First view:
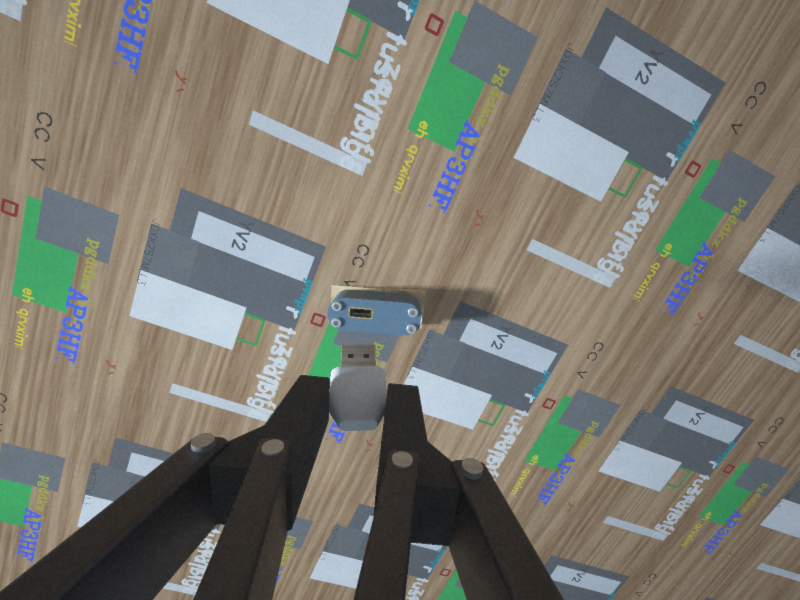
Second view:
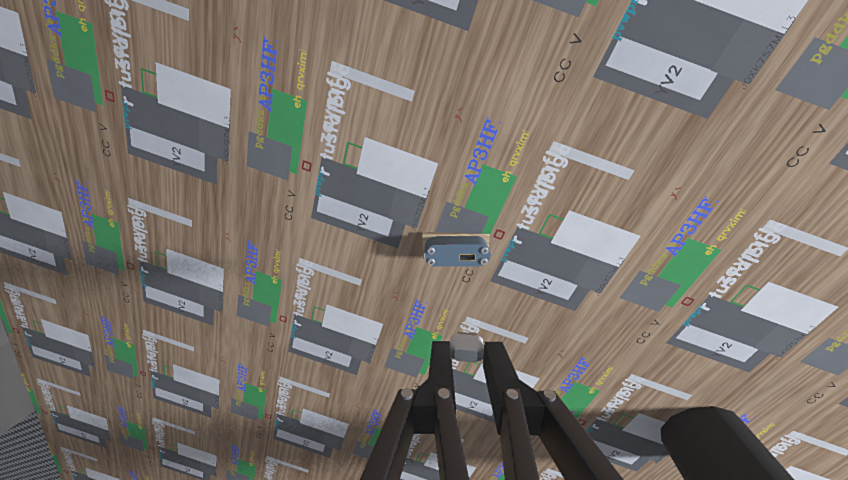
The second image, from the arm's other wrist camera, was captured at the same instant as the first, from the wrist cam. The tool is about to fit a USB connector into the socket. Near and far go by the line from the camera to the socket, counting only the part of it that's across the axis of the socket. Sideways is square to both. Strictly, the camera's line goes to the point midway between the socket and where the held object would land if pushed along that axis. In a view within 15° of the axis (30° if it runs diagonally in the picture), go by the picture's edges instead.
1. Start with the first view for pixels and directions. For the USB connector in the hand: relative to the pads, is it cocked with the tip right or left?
Left
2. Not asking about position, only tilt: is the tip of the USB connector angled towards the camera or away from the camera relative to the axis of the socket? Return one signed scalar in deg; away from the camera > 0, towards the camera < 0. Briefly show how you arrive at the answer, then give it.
Tip at (358, 348)
30 mm back along its center line: (358, 422)
If it were straight, that would be at (343, 392)
The difference has a component of 29.4 px away from the camera
At about 2.93 px/mm, that's 29.4 / 2.93 = 10.0 mm
Its back end leans asin(10.0 / 30) = 19° that way, so its tip points towards the camera
Final answer: -19
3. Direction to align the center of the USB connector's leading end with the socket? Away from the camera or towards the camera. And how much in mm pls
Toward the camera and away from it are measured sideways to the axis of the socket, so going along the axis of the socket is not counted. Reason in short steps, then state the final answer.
The first view: tip at (358, 348), socket at (360, 313)
The second view: tip at (467, 335), socket at (467, 257)
Let g be the gap along the axis, d the offset away from the first view's camera, and s the offset to the right in the first view
s ≈ 4.3 mm
In the first view it looks 12.1 mm out along the axis: 0.36 g + 0.93 d - 0.03 s = 12.1
In the second view it looks 46.0 mm out along the axis: 0.47 g - 0.76 d - 0.46 s = 46.0
Solving: g = 75.9 mm, d = -16.2 mm
Final answer: 16.2 mm away
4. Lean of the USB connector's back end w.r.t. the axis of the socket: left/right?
Right
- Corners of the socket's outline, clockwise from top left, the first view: (349, 308), (371, 309), (371, 318), (349, 316)
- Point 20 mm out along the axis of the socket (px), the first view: (355, 325)
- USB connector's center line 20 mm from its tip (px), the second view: (466, 347)
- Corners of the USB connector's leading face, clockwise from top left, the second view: (457, 331), (477, 333), (477, 340), (457, 338)
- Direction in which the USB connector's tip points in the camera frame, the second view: [0.16, -0.01, 0.99]
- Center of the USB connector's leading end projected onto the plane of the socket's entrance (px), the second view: (456, 272)
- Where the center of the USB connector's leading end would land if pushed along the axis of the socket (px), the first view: (376, 290)
